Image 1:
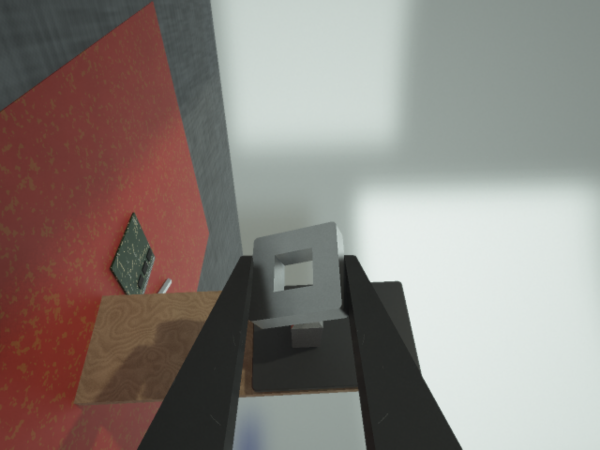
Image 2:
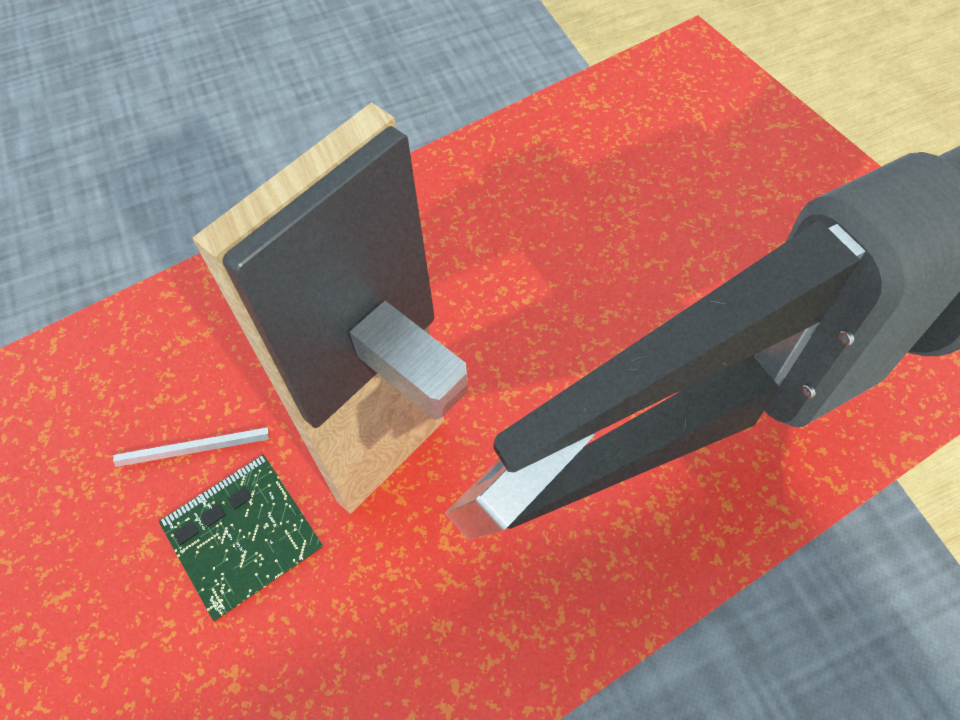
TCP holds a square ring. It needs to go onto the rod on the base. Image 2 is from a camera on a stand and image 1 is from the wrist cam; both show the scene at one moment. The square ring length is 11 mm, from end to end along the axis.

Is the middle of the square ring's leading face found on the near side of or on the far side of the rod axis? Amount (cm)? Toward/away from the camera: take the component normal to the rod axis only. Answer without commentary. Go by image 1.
0.6 cm to the far side

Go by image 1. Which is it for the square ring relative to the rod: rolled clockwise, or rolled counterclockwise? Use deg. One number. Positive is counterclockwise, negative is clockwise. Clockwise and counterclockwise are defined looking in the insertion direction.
-2.2

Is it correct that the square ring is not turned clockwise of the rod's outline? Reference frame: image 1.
No

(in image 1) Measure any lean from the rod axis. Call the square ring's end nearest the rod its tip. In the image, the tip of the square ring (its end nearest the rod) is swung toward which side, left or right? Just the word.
right

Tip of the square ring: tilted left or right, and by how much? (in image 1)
Right by 21.3°
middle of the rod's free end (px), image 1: (306, 311)
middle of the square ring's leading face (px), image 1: (302, 279)
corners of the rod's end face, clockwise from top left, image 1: (293, 300), (317, 299), (319, 322), (294, 324)
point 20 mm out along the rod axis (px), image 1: (307, 296)
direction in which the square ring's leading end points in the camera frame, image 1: [0.36, 0.52, 0.77]
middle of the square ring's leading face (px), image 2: (504, 461)
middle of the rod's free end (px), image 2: (454, 395)
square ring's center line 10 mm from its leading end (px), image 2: (526, 485)
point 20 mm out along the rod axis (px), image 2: (501, 433)
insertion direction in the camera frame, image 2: [-0.74, -0.57, 0.35]
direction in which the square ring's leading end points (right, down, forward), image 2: [-0.68, -0.73, 0.02]
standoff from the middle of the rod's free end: 2.6 cm
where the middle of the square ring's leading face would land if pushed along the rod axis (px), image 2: (442, 410)
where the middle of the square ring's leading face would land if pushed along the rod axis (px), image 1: (302, 301)

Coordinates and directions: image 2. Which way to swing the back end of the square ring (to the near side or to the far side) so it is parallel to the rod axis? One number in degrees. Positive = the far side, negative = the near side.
-19.8
